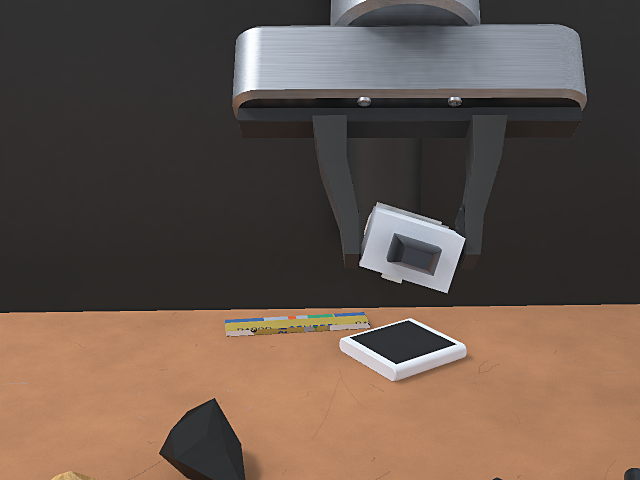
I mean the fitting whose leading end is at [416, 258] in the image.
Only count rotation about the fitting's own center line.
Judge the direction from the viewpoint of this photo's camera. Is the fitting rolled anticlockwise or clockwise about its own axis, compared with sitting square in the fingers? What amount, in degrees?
Clockwise, 17 degrees
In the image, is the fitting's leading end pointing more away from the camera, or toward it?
Toward
